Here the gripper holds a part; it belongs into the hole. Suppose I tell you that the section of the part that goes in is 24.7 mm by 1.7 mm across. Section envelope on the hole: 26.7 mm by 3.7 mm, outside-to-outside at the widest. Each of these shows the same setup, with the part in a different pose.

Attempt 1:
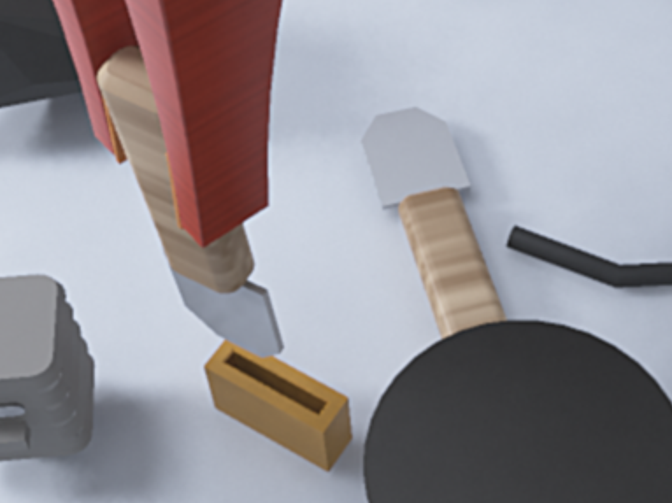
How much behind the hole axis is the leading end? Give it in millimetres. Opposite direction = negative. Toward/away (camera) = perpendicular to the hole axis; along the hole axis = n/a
-1.7
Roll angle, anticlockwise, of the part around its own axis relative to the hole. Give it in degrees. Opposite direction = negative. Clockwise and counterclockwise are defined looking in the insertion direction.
1
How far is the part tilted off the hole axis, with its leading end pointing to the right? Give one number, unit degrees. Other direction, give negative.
3
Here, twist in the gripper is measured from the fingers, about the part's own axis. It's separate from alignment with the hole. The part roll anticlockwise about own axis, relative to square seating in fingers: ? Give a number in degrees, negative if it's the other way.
18
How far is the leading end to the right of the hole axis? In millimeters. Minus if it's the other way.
-6.0
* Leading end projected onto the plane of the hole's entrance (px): (251, 393)

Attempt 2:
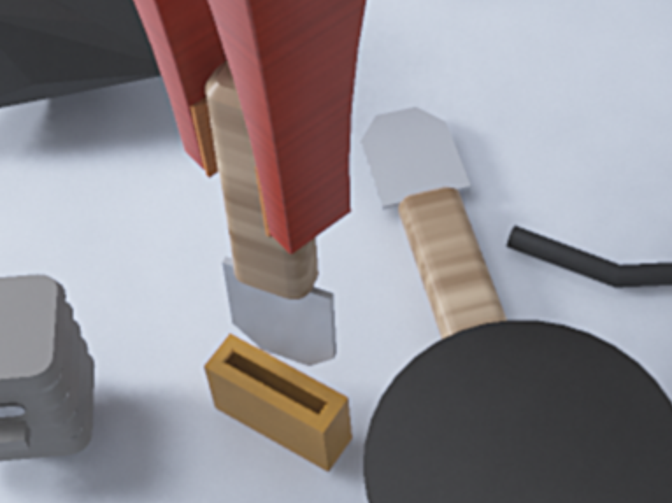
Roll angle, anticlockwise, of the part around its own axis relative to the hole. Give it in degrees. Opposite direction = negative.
10
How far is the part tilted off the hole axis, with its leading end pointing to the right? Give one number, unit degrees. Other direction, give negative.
-2
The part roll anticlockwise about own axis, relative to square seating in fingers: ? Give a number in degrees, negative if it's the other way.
26
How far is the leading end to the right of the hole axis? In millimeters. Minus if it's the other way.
3.4
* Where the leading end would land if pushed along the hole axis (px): (290, 379)

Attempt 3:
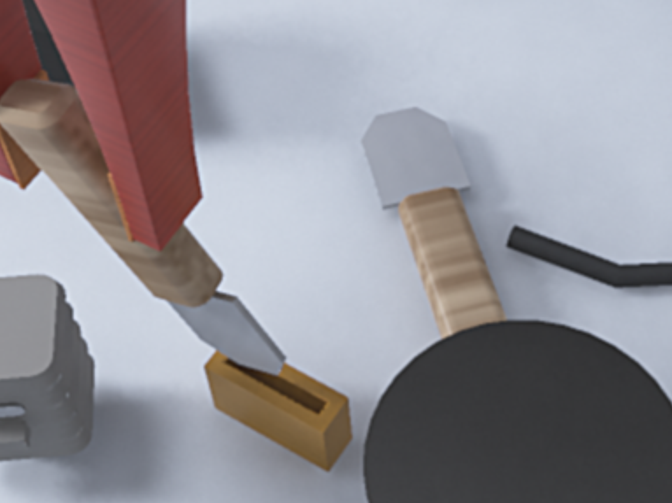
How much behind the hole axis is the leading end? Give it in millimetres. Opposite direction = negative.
-0.9
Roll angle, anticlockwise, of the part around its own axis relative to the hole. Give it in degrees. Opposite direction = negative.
3
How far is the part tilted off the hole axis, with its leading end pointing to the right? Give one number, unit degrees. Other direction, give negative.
19
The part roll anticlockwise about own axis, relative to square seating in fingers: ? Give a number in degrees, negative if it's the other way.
1
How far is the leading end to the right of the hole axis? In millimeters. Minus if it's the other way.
-3.0
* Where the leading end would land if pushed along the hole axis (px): (263, 387)

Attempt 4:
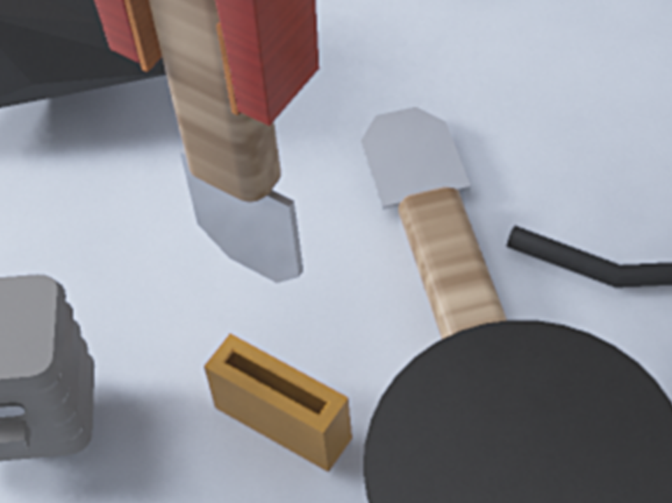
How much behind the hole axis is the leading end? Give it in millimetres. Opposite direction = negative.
0.0
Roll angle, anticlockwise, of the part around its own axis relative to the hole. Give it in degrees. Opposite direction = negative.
0
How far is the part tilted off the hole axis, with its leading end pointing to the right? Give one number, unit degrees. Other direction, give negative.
0
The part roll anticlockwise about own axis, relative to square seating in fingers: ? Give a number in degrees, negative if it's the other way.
0
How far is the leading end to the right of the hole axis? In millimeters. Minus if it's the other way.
0.0
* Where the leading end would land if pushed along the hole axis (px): (275, 381)

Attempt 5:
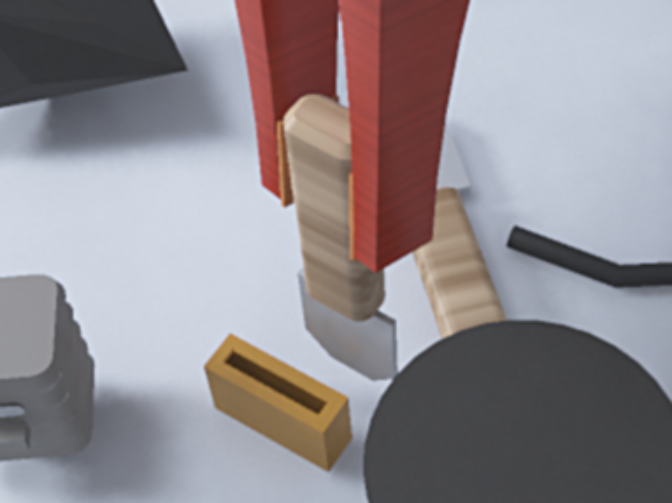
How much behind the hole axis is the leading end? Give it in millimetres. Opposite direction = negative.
0.5
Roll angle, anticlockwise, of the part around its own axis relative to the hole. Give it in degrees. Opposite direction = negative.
-2
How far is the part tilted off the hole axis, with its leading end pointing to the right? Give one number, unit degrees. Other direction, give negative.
0
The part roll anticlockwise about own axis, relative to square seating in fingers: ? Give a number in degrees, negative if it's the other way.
14
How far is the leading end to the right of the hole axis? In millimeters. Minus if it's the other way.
18.2
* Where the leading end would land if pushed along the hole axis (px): (352, 368)

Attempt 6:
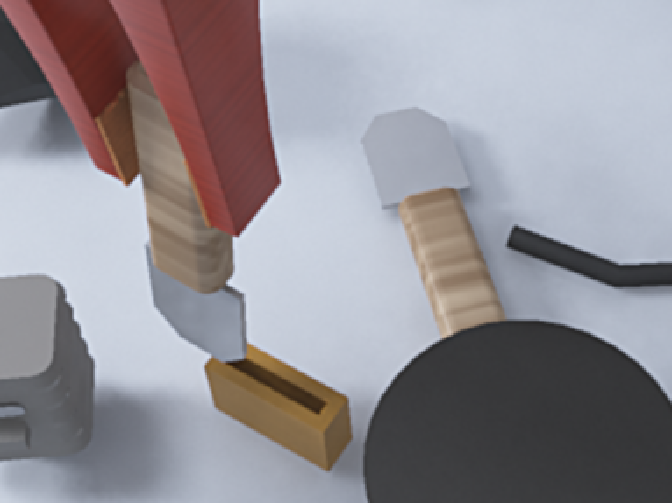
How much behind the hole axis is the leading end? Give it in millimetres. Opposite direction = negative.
7.4
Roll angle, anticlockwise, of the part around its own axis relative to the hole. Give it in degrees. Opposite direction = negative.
-1
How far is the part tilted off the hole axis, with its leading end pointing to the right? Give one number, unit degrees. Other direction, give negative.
-5
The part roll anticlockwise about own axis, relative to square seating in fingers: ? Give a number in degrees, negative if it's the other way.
-1
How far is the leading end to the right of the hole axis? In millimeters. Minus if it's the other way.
-14.5
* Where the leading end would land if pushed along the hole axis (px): (207, 369)

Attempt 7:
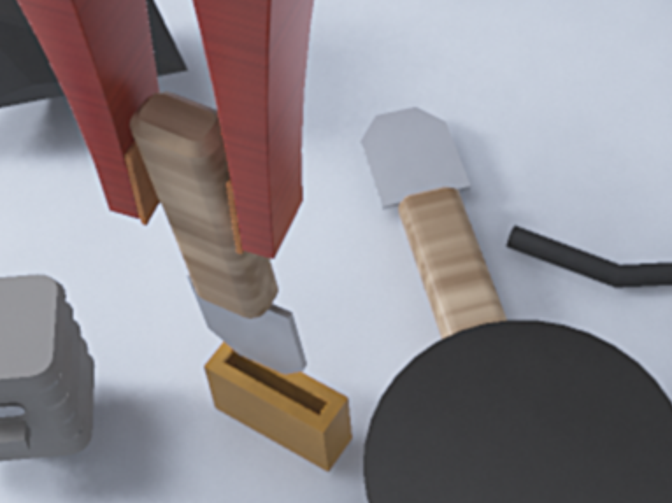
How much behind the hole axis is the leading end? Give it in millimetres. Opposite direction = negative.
-0.4
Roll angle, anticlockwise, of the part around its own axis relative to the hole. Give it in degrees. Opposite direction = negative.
4
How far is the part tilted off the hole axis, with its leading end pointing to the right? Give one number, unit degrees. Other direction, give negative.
4
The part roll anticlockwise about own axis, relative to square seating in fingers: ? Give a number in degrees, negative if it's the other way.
-8
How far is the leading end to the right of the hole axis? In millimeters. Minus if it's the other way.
-1.9
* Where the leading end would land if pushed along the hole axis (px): (267, 384)

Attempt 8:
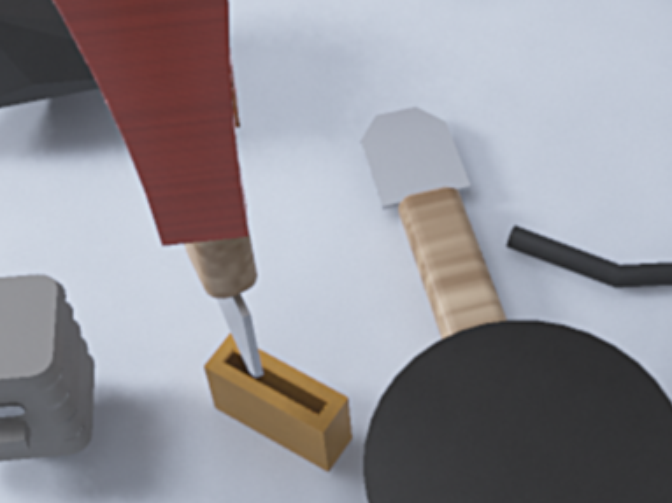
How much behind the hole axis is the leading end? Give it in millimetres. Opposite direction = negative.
-6.3
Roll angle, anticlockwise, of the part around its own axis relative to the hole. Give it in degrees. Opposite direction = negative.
-33
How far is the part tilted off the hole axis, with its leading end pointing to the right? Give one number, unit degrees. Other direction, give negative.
0
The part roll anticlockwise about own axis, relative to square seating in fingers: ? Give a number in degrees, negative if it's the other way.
18
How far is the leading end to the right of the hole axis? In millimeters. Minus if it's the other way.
-6.0
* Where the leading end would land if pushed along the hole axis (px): (254, 410)
